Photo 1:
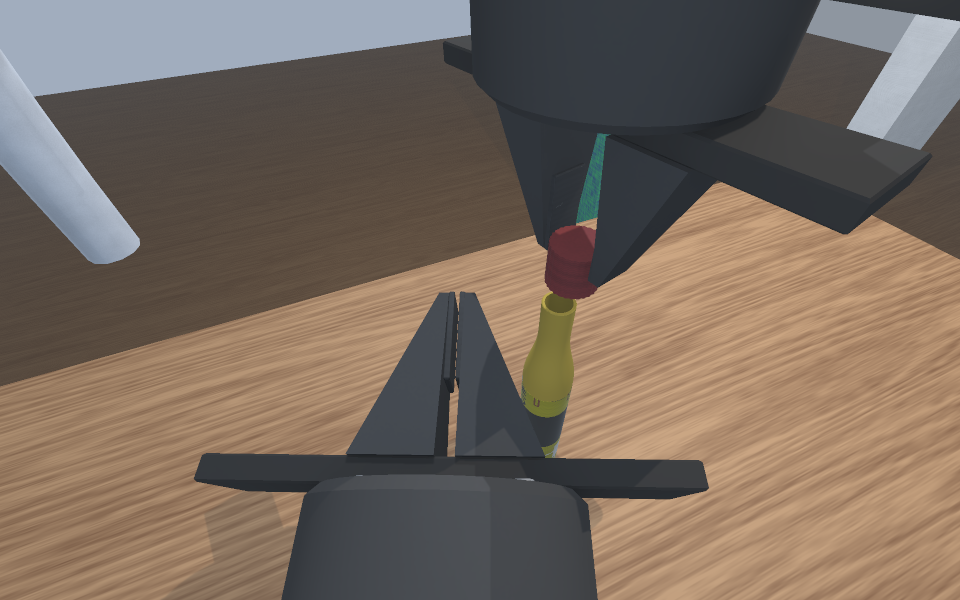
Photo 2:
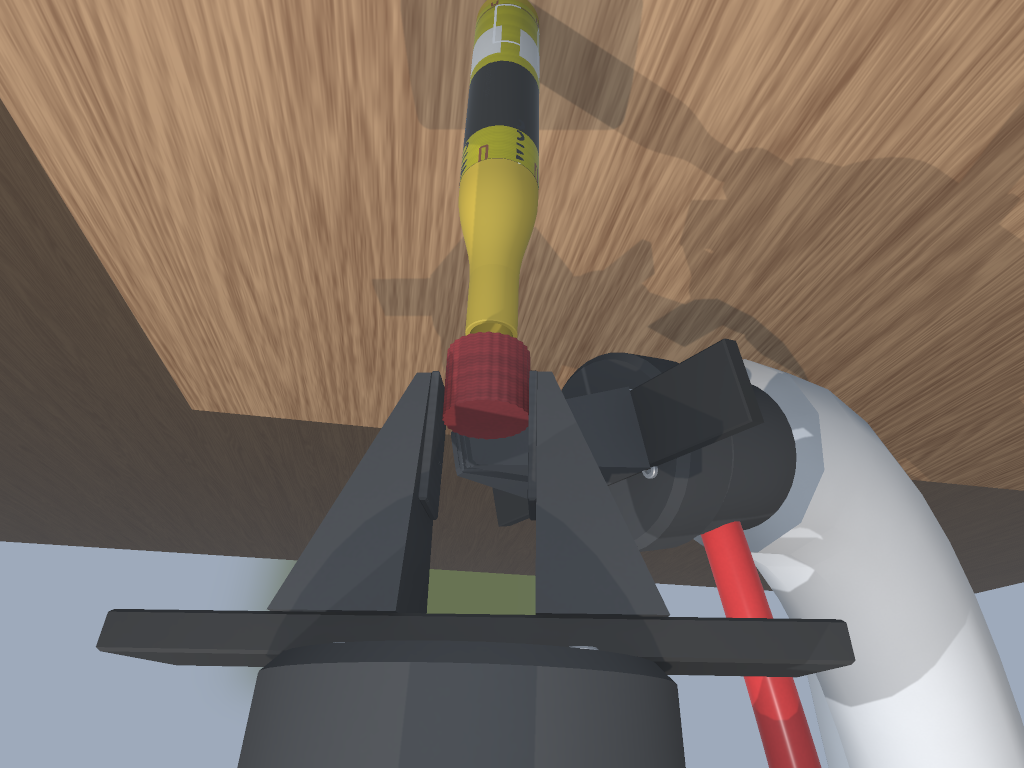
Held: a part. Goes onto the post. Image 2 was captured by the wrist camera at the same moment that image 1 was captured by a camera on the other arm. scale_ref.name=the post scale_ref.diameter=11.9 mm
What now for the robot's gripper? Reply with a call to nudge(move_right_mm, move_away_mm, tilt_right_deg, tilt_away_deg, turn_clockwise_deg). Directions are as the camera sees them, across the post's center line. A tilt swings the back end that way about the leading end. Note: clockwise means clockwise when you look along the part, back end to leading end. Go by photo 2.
nudge(0.3, 4.1, -1, 0, 0)
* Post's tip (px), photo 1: [559, 302]
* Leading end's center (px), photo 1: [571, 280]
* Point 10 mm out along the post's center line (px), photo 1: [562, 280]
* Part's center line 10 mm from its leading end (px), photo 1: [576, 256]
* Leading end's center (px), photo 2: [488, 355]
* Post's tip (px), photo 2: [491, 335]
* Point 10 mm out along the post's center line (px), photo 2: [489, 373]
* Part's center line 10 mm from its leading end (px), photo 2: [487, 396]
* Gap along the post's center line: 8 mm
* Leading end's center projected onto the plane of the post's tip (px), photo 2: [490, 324]
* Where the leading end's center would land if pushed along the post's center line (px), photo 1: [568, 297]
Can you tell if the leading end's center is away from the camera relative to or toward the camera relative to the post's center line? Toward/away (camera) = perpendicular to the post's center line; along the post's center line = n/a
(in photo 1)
Away
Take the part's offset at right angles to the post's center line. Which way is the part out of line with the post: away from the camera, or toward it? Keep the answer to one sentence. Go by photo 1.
It is out of line away from the camera.
